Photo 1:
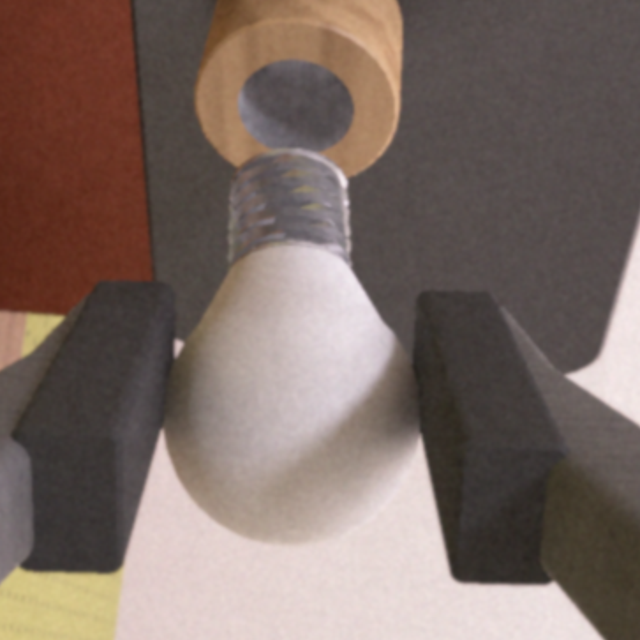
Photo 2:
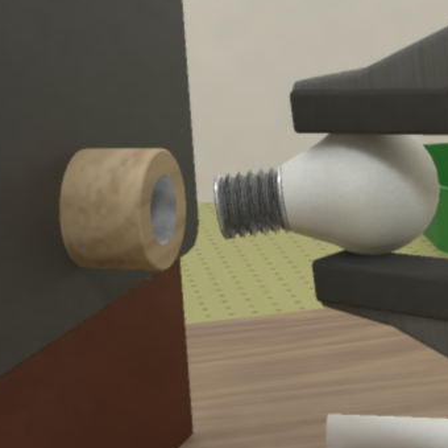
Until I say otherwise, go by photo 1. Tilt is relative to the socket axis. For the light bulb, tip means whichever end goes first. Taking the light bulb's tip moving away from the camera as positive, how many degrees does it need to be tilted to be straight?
12°

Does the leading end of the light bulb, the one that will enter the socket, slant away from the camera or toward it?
toward

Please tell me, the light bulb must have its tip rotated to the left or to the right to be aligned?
To the right.

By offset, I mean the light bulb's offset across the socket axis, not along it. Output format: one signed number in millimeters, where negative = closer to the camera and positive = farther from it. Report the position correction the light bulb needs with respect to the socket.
-2.1

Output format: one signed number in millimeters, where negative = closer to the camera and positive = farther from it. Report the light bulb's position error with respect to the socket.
2.1
